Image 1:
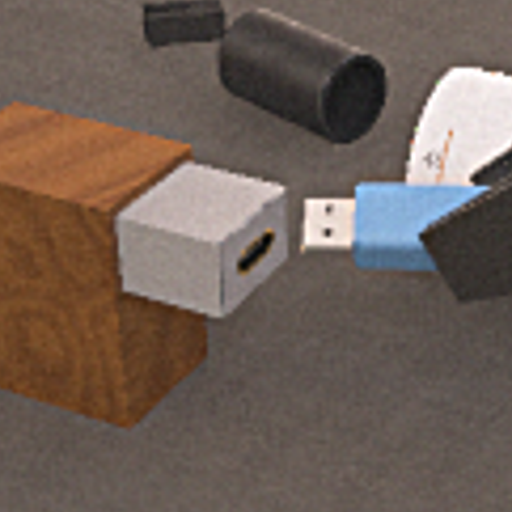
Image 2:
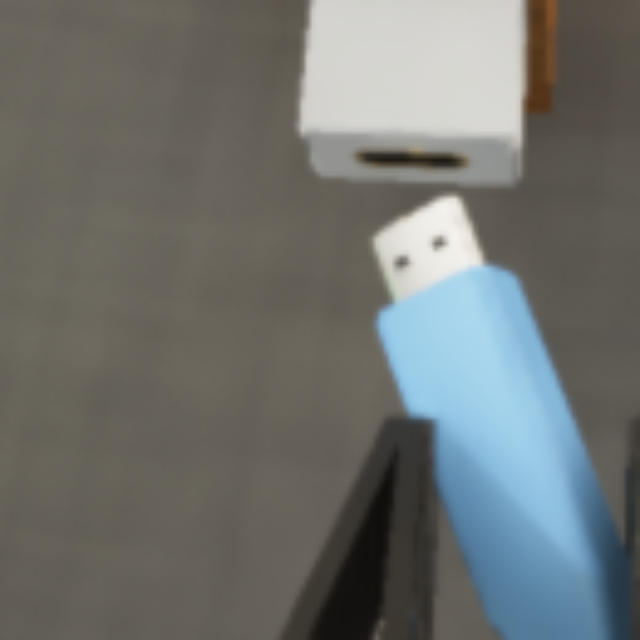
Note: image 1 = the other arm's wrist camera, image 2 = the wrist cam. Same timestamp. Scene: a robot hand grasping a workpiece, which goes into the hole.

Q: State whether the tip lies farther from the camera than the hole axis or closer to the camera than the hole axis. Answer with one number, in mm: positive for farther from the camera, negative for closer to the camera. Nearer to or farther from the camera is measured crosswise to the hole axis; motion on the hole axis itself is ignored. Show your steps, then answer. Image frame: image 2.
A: Image 2: tip at (414, 218), hole at (411, 159)
Image 1: tip at (304, 225), hole at (255, 252)
Let g be the gap along the axis, d the offset away from image 2's camera, and s the offset to the right in image 2
s ≈ 0.6 mm
In image 2 it looks 4.7 mm out along the axis: 0.94 g + 0.35 d = 4.7
In image 1 it looks -5.2 mm across the axis (down is positive): 0.87 d - 0.49 s = -5.2
Solving: g = 7.1 mm, d = -5.6 mm
Final answer: -5.6
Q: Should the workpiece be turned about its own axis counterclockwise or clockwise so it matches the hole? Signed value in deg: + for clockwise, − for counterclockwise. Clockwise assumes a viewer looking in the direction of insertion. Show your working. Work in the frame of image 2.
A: Across its tip, its midline runs from (374, 240) to (456, 195)
Matched to the hole, that would run from (366, 234) to (463, 201)
So it's rolled about 27° counterclockwise
Final answer: +27
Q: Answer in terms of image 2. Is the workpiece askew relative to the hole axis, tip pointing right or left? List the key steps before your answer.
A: Tip at (414, 218)
30 mm back along its center line: (547, 563)
If it were straight, that would be at (388, 587)
The difference has a component of 156.4 px right
At about 13.46 px/mm, that's 156.4 / 13.46 = 11.6 mm
Its rear end leans asin(11.6 / 30) = 23° that way, so its tip points left
Final answer: left
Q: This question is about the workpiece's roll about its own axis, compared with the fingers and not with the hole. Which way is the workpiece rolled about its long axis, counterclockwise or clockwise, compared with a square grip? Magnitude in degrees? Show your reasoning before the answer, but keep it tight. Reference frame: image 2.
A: Across its tip, its midline runs from (374, 240) to (456, 195)
Square in the fingers, that would run from (366, 234) to (463, 202)
So it's rolled about 29° counterclockwise
Final answer: 29° counterclockwise
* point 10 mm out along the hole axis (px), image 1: (319, 269)
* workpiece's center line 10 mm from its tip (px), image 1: (378, 226)
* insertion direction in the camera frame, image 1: [-0.91, -0.24, 0.34]
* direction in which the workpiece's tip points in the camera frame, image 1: [-1.00, -0.02, 0.02]
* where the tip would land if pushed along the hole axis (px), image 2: (420, 136)
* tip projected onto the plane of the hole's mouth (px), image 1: (258, 213)
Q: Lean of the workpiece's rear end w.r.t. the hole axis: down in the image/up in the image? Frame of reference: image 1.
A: up
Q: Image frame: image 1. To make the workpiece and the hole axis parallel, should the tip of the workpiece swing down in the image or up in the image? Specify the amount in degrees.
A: 14° up
